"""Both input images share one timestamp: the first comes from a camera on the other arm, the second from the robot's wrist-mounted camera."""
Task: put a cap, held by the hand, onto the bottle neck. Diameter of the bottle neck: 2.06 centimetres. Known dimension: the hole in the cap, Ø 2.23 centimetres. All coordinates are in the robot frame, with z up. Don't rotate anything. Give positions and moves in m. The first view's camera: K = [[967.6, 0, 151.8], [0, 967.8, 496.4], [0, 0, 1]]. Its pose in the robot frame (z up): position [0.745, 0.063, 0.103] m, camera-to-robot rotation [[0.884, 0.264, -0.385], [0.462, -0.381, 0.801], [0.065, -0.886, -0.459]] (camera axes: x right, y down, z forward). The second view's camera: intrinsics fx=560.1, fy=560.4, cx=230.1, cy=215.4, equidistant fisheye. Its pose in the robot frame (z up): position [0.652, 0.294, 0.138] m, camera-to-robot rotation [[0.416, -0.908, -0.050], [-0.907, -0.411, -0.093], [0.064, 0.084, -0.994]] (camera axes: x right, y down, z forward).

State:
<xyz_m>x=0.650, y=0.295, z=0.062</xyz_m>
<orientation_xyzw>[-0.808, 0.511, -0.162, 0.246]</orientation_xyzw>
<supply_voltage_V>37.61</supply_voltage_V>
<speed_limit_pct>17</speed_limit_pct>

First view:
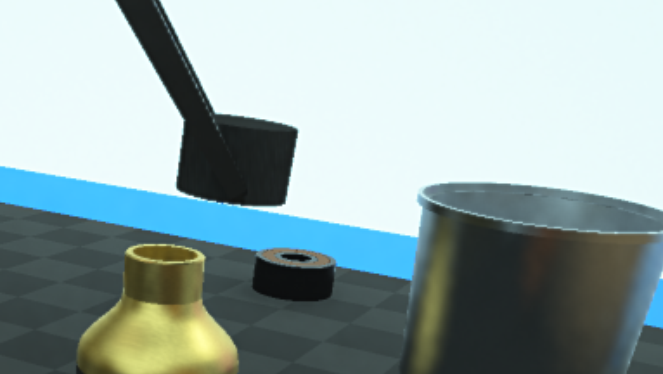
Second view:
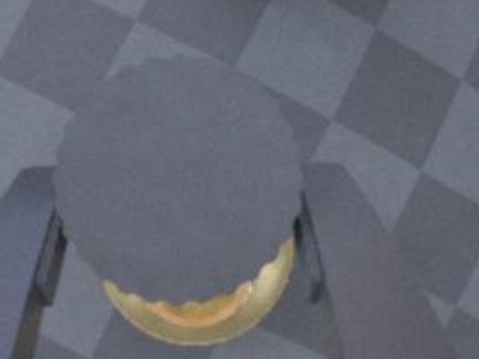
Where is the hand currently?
x=0.650, y=0.295, z=0.062
